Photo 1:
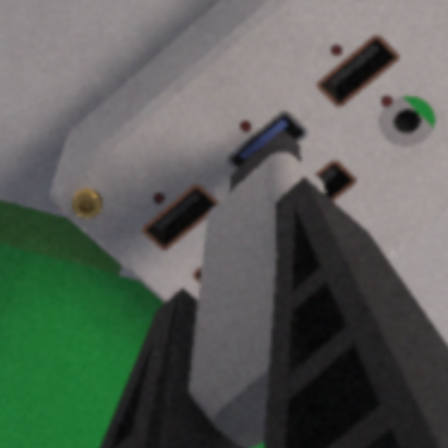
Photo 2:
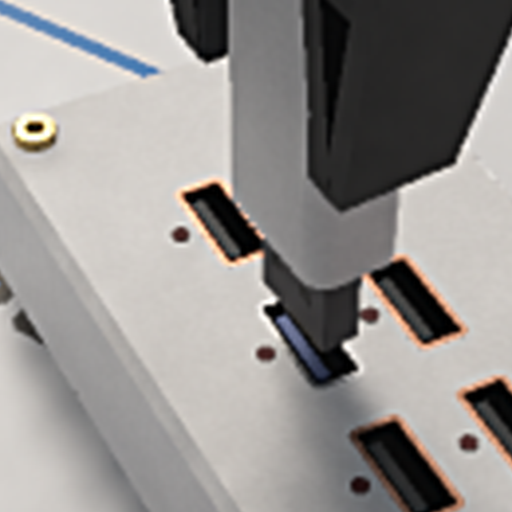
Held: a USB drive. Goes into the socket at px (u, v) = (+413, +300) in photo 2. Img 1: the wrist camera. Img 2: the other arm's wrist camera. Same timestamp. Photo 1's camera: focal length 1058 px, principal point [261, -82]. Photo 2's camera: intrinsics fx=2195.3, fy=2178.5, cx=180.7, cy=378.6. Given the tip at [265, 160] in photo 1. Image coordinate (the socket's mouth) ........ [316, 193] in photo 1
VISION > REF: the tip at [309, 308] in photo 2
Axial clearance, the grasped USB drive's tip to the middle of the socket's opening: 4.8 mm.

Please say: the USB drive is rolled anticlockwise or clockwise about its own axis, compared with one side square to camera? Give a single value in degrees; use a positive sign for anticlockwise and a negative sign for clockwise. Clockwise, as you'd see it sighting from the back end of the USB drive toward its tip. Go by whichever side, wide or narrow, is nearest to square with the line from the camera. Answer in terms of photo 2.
33
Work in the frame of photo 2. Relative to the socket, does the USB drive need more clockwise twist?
Yes.
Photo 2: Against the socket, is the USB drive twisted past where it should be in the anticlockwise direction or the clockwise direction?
anticlockwise
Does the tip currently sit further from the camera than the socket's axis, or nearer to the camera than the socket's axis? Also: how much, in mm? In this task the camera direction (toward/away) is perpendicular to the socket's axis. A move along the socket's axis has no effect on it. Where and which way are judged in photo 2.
7.0 mm nearer
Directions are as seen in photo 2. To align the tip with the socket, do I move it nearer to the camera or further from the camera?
further
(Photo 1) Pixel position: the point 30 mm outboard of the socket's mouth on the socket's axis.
[330, 313]
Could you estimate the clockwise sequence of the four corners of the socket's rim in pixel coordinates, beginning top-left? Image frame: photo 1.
[280, 206], [335, 162], [353, 180], [299, 224]
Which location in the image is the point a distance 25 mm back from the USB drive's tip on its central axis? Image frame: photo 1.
[264, 255]
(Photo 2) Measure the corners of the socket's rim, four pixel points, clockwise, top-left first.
[364, 271], [403, 257], [462, 331], [423, 346]
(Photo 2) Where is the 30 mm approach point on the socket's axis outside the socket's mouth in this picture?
[435, 81]
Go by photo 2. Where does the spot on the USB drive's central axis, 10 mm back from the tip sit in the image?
[311, 239]
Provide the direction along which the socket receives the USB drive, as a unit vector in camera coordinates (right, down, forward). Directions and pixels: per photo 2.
[0.01, 0.67, 0.74]
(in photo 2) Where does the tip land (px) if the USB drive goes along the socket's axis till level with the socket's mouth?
[307, 341]
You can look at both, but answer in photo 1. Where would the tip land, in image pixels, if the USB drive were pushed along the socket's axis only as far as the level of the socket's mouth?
[264, 145]
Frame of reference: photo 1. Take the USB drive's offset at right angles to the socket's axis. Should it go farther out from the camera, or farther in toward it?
Farther out from the camera, 9.8 mm.
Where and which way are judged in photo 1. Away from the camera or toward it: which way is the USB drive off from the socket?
toward
